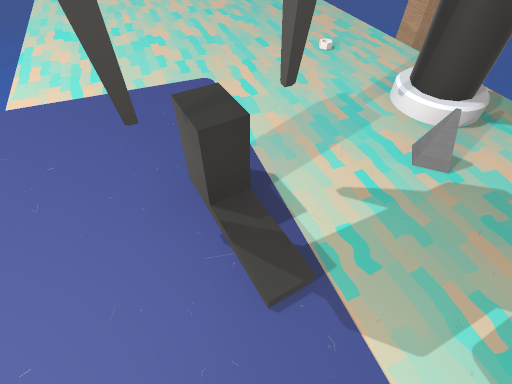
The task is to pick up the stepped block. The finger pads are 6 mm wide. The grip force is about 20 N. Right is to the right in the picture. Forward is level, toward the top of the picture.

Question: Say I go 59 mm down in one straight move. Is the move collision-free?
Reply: Yes.
